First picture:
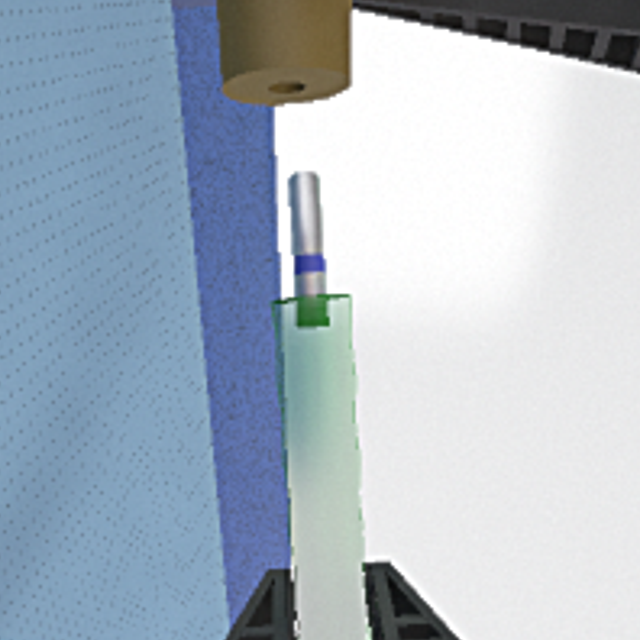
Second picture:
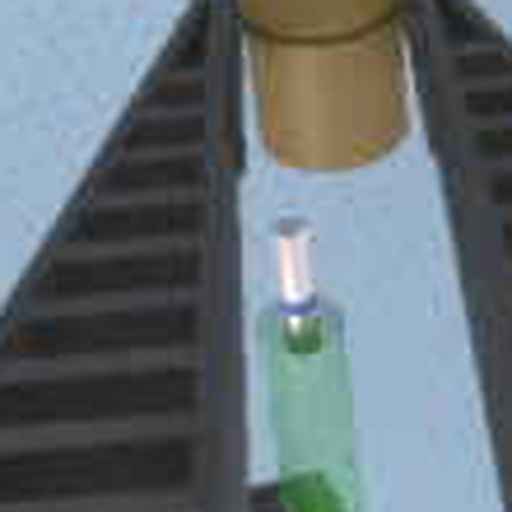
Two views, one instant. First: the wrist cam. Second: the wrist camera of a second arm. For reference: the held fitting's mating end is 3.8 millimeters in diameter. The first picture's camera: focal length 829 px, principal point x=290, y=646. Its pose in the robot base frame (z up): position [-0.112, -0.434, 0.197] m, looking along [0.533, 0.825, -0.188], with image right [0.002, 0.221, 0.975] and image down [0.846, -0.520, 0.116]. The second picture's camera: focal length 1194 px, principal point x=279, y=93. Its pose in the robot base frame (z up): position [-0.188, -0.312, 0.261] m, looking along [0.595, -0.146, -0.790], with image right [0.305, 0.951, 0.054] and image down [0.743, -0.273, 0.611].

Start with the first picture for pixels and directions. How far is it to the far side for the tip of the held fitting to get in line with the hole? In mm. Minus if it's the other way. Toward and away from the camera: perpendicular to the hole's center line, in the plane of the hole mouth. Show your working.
The first picture: tip at x=303, y=173, hole at x=287, y=87
The second picture: tip at x=288, y=227, hole at x=333, y=127
Let g be the gap along the axis, d the offset away from the first picture's camera, and s the offset to the right in the first picture
s ≈ 1.5 mm
In the first picture it looks 7.8 mm out along the axis: 0.97 g + 0.24 d = 7.8
In the second picture it looks -5.6 mm across the axis (right is positive): 0.97 d + 0.22 s = -5.6
Solving: g = 9.6 mm, d = -6.1 mm
=> 6.1
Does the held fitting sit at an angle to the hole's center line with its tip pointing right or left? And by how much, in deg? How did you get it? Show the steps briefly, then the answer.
Tip at x=303, y=173
50 mm back along its center line: x=331, y=614
If it were straight, that would be at x=317, y=612
The difference has a component of 13.5 px right
At about 7.79 px/mm, that's 13.5 / 7.79 = 1.7 mm
Its rear end leans asin(1.7 / 50) = 2° that way, so its tip points left
=> 2° left
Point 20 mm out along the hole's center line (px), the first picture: x=294, y=283
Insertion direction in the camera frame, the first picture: [-0.04, -0.94, -0.34]
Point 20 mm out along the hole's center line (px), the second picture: x=350, y=281
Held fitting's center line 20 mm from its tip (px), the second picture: x=306, y=374
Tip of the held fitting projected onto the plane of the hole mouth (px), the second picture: x=277, y=150
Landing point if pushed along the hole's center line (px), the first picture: x=299, y=70
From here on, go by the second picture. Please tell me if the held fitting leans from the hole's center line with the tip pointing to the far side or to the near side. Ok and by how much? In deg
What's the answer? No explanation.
2° to the far side
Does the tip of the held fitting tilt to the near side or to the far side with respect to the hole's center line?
Far side
